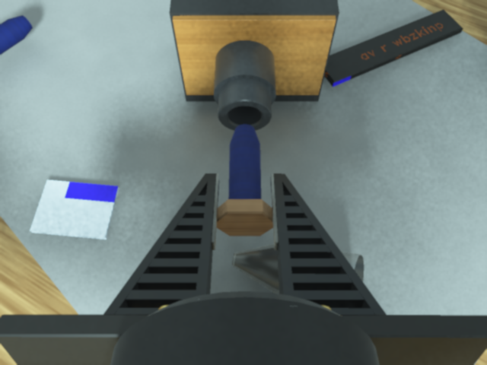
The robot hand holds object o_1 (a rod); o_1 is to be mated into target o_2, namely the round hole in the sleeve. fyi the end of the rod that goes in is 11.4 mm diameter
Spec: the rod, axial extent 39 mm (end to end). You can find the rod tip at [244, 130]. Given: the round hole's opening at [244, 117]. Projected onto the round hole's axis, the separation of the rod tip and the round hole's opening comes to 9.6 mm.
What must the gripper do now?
Shift the rod 0.005 m to the far side. Then push it straight in.
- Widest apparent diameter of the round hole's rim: 33 px
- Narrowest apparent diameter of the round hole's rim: 20 px
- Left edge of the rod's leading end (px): [235, 130]
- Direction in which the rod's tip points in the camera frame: [0.00, -0.87, 0.49]
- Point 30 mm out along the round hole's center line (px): [244, 184]
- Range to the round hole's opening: 17.8 cm
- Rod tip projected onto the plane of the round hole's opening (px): [244, 109]
